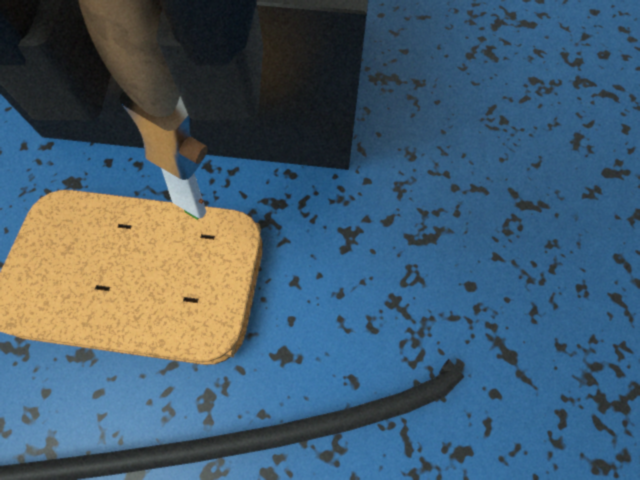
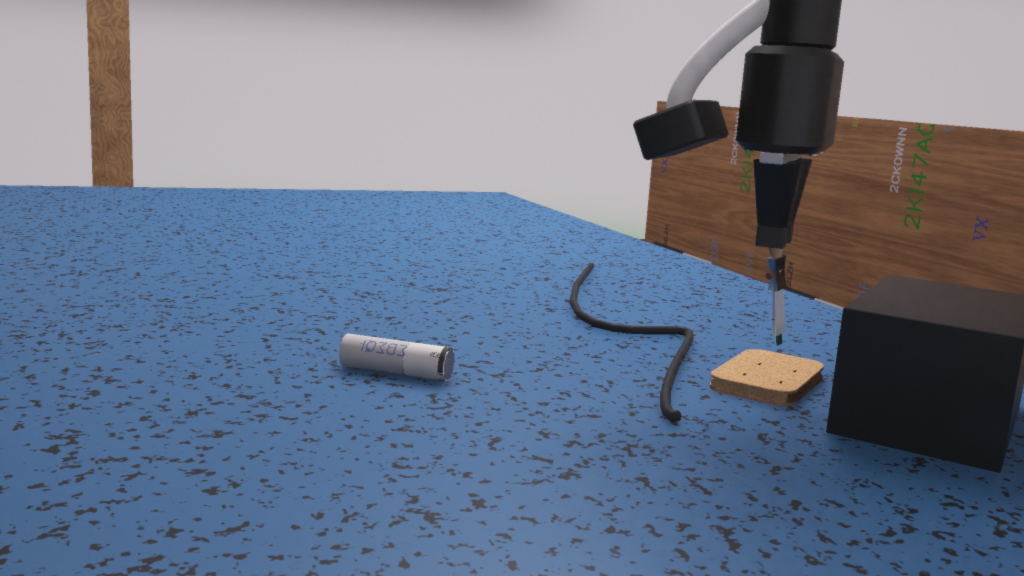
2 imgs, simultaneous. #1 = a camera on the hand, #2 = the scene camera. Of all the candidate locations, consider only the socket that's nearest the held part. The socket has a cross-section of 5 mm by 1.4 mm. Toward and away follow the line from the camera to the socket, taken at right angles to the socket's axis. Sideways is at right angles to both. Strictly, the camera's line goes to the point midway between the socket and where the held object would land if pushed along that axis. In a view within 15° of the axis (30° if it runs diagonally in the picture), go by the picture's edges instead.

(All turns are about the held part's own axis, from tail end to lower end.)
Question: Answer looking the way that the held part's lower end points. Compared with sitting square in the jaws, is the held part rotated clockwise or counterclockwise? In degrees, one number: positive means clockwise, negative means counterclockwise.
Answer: +29
